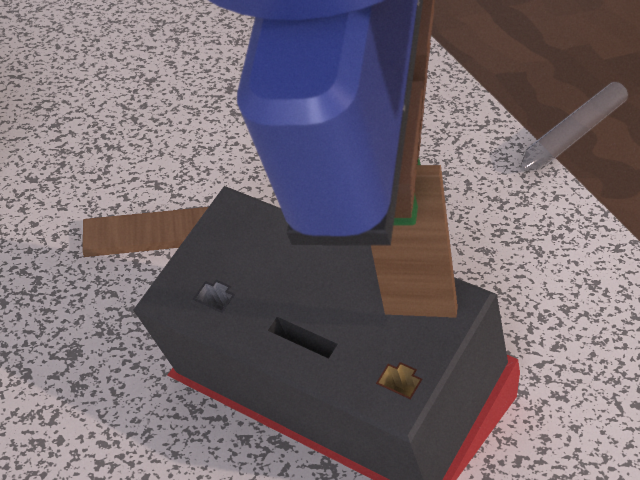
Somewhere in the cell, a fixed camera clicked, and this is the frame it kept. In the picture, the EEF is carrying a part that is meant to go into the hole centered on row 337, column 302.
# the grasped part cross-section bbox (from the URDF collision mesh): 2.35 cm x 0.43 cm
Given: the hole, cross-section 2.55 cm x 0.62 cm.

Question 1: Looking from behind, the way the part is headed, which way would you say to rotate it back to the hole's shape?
Clockwise.

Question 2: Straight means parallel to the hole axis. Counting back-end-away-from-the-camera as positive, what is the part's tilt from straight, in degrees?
3 degrees

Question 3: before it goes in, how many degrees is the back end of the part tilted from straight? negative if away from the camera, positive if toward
-3°

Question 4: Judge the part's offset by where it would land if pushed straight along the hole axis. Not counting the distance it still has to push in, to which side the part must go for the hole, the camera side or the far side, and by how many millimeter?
To the far side, 12.9 mm.

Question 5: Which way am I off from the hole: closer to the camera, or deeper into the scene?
Closer to the camera.

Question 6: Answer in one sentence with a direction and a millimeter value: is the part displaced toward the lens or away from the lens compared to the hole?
It is displaced 12.9 mm toward the lens.

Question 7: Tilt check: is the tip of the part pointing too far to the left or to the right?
left

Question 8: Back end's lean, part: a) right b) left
a

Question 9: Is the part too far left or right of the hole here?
right

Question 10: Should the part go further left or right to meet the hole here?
left

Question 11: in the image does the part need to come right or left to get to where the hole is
left
